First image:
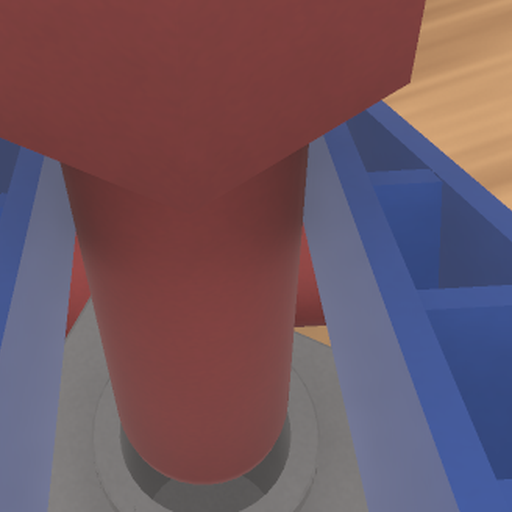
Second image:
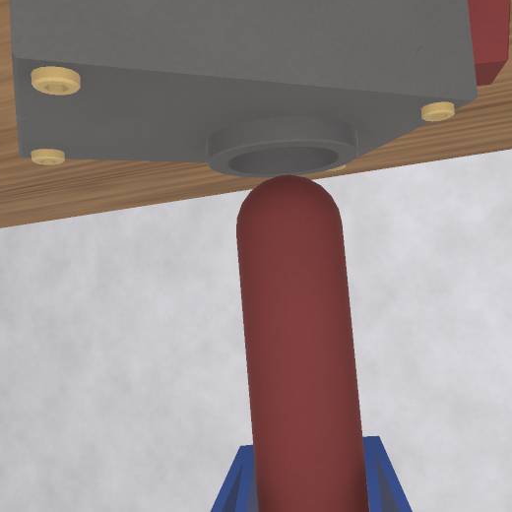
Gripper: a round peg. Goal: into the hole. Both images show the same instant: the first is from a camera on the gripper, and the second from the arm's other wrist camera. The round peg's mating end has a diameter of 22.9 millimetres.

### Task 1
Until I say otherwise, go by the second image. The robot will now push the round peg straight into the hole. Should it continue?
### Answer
Yes. It's lined up and straight, so push it straight in.
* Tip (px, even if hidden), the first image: (204, 426)
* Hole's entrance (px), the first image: (204, 431)
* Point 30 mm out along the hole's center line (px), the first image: (200, 342)
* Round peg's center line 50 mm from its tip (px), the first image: (191, 254)
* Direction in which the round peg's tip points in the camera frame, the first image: [0.07, 0.58, 0.81]
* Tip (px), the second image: (284, 177)
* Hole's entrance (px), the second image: (283, 161)
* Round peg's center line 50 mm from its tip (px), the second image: (305, 410)
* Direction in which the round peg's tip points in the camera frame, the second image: [-0.09, -0.99, 0.08]
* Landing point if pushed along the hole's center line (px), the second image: (283, 161)
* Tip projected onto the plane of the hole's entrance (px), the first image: (204, 435)
